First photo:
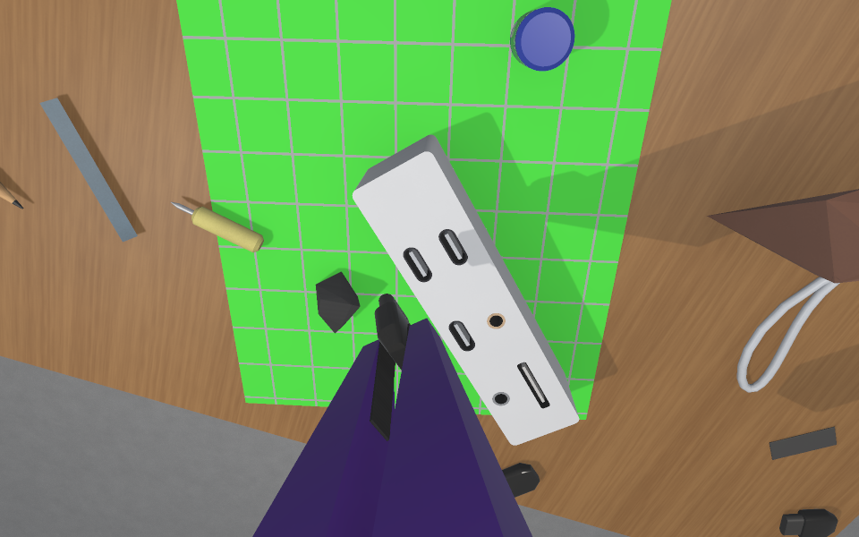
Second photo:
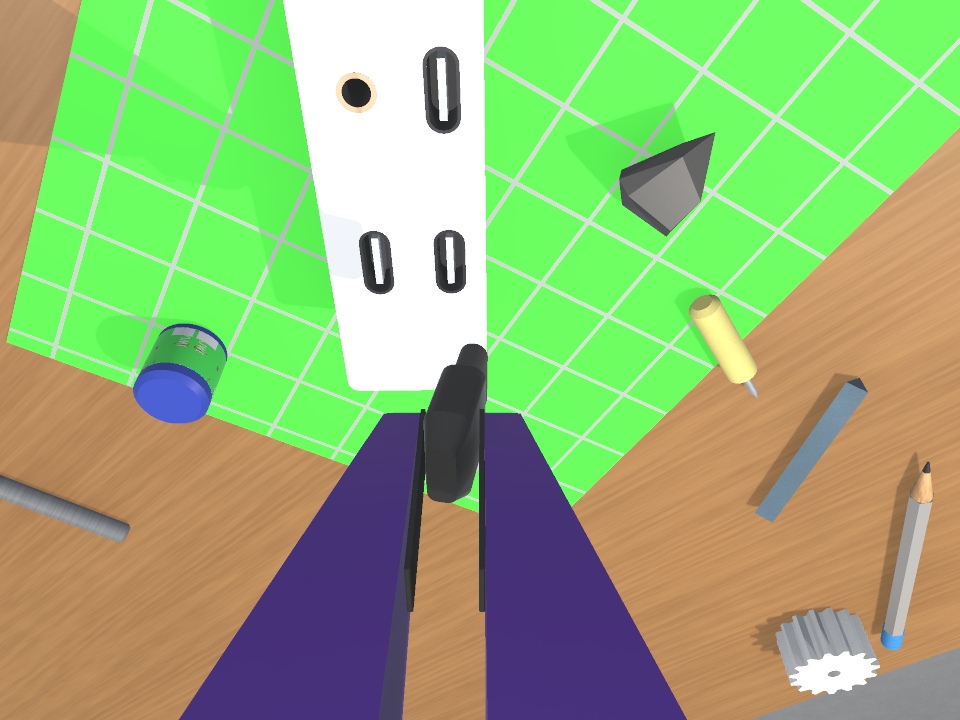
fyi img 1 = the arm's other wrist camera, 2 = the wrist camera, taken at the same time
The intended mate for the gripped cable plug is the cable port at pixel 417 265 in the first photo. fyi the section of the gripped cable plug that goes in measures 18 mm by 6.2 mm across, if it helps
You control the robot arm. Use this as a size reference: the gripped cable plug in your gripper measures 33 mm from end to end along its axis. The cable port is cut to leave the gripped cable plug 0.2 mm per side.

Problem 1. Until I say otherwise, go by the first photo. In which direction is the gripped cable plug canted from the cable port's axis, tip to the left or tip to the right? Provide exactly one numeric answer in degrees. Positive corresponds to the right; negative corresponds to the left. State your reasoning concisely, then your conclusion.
Tip at (393, 310)
30 mm back along its center line: (402, 352)
If it were straight, that would be at (384, 353)
The difference has a component of 17.3 px to the right
At about 2.82 px/mm, that's 17.3 / 2.82 = 6.1 mm
Its rear end leans asin(6.1 / 30) = 12° that way, so its tip points to the left
Final answer: -12
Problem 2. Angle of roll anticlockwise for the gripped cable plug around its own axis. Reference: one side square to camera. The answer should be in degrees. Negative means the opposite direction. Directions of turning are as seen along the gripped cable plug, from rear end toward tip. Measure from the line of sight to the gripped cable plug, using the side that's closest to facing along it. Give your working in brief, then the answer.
Across its tip, its midline runs from (387, 314) to (400, 307)
Square to the camera, that would run from (386, 312) to (401, 309)
So it's rolled about 21° anticlockwise
Final answer: 21
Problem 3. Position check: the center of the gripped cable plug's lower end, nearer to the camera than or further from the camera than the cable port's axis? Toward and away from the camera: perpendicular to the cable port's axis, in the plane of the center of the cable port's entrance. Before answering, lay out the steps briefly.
The first photo: tip at (393, 310), cable port at (417, 265)
The second photo: tip at (474, 376), cable port at (450, 262)
Let g be the gap along the axis, d the offset away from the first photo's camera, and s the offset to the right in the first photo
s ≈ -6.7 mm
In the first photo it looks 20.0 mm out along the axis: 0.43 g + 0.9 d + 0.03 s = 20.0
In the second photo it looks 25.1 mm out along the axis: 0.55 g - 0.68 d - 0.48 s = 25.1
Solving: g = 42.5 mm, d = 2.2 mm
Final answer: Further
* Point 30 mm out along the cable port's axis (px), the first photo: (413, 294)
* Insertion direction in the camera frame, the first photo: [0.05, -0.43, 0.90]
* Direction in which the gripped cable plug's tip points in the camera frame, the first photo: [-0.16, -0.42, 0.89]
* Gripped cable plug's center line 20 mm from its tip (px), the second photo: (455, 432)
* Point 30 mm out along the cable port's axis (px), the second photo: (446, 332)
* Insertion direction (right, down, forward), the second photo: [0.00, -0.65, 0.76]
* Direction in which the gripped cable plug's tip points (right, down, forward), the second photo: [0.18, -0.56, 0.81]
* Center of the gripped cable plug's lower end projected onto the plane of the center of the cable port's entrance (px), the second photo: (474, 270)
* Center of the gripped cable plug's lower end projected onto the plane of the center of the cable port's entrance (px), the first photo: (403, 266)
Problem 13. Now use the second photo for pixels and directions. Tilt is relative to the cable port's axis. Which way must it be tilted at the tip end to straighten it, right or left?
left
